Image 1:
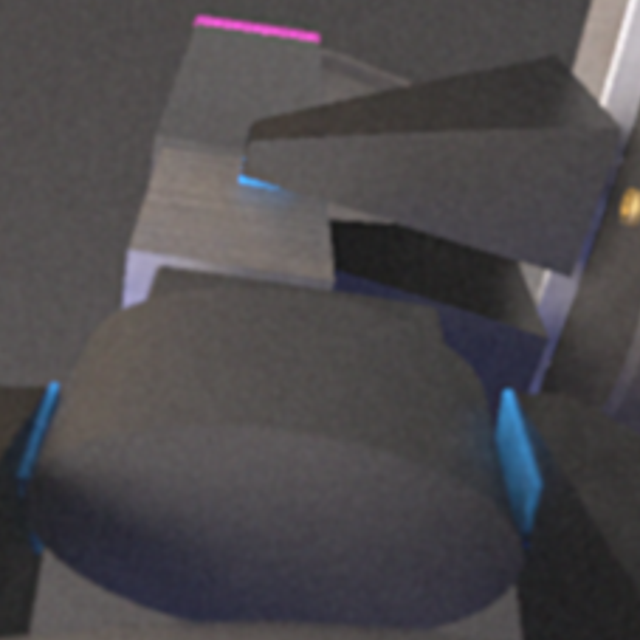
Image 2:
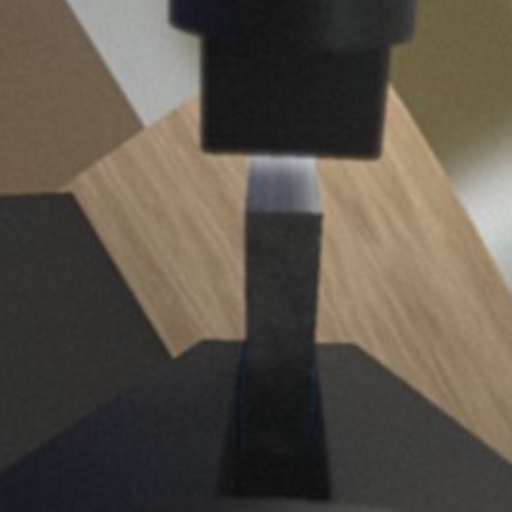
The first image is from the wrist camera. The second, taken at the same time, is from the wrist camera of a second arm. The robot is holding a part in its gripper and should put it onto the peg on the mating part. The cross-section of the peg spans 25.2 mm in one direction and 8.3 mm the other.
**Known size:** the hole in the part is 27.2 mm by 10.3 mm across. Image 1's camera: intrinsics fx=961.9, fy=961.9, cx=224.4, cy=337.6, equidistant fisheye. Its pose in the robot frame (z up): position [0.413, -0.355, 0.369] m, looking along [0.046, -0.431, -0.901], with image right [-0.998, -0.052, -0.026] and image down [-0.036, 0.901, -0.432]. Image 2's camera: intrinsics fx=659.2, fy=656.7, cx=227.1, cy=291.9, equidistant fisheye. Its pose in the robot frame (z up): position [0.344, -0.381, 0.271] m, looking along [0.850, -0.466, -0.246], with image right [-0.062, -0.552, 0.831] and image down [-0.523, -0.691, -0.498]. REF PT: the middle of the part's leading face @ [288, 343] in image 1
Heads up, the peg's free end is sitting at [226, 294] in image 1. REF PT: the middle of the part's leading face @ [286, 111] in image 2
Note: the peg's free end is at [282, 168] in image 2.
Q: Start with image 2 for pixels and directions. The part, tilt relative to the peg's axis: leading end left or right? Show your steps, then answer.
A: Leading end at [286, 111]
10 mm back along its center line: [289, 18]
If it were straight, that would be at [287, 18]
The difference has a component of 2.7 px right
At about 9.93 px/mm, that's 2.7 / 9.93 = 0.3 mm
Its back end leans asin(0.3 / 10) = 2° that way, so its leading end points left
Answer: Left
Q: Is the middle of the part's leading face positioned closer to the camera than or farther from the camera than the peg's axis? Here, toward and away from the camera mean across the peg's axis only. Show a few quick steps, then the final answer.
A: Image 2: leading end at [286, 111], peg at [282, 168]
Image 1: leading end at [288, 343], peg at [226, 294]
Let g be the gap along the axis, d the offset away from image 2's camera, and s the offset to the right in image 2
s ≈ 0.3 mm
In image 2 it looks 6.1 mm out along the axis: 0.93 g + 0.36 d = 6.1
In image 1 it looks 7.7 mm across the axis (right is positive): -1.0 d + 0.05 s = 7.7
Solving: g = 9.5 mm, d = -7.7 mm
Answer: Closer
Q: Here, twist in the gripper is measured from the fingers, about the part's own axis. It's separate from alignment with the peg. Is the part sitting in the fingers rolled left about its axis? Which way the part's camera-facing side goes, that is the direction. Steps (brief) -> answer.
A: Across its leading end, its midline runs from [213, 109] to [358, 115]
Square in the fingers, that would run from [213, 111] to [356, 112]
So it's rolled about 8° left
Answer: Yes
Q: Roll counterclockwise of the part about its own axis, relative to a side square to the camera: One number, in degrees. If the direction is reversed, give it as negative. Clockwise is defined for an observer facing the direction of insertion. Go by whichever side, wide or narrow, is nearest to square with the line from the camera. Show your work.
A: Across its leading end, its midline runs from [213, 109] to [358, 115]
Square to the camera, that would run from [213, 108] to [358, 115]
So it's rolled about 2° counterclockwise
Answer: 2
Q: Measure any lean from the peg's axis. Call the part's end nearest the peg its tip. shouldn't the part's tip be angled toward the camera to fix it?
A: no
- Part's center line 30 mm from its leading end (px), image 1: [277, 512]
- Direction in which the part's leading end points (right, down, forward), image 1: [0.09, -0.50, 0.86]
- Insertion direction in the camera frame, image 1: [0.06, -0.53, 0.85]
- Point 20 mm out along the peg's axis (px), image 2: [284, 4]
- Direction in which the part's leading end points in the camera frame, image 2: [-0.01, 0.87, 0.50]
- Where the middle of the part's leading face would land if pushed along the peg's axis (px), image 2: [284, 193]
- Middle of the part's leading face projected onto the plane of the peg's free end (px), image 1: [288, 302]
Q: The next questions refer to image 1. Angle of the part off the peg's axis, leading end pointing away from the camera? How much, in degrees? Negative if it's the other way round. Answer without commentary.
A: 2
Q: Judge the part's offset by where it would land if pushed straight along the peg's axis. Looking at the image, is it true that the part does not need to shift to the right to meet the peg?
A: Yes
